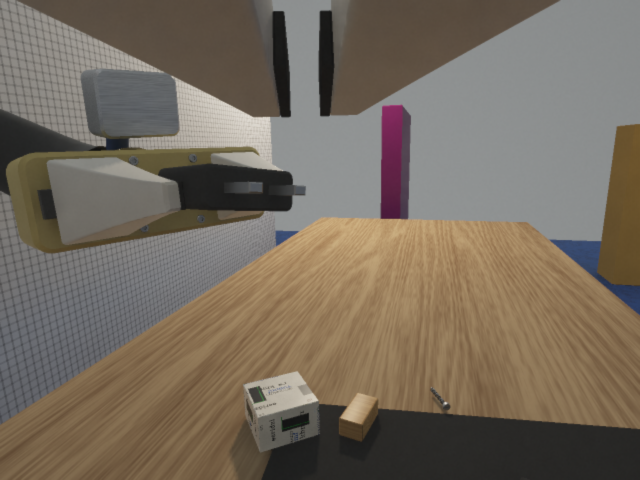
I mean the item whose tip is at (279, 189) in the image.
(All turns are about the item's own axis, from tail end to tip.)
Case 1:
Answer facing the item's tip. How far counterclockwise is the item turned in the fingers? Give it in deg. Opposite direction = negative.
-8
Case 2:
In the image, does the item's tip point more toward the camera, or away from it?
toward
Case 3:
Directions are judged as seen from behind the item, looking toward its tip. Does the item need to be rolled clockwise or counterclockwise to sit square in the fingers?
clockwise
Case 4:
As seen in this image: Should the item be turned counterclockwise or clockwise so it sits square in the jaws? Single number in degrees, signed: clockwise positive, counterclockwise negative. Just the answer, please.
-8
